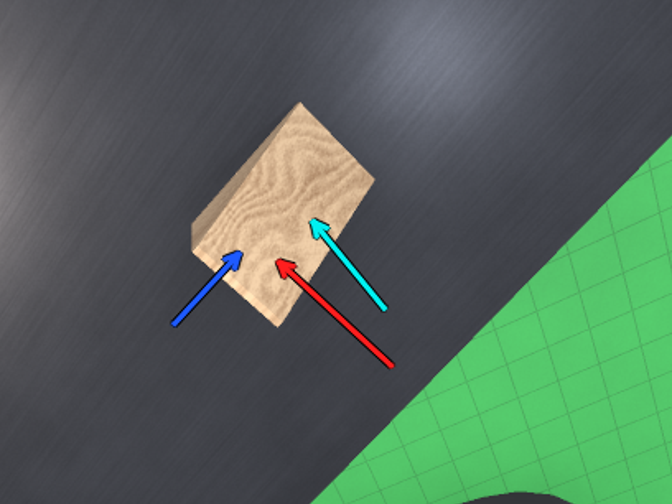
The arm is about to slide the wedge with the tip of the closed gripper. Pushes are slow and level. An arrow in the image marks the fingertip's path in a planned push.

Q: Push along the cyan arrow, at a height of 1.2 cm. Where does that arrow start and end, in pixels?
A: From [384, 308] to [313, 222]

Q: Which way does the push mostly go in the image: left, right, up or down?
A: up

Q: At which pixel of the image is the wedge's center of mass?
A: [270, 225]

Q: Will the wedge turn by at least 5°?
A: Yes
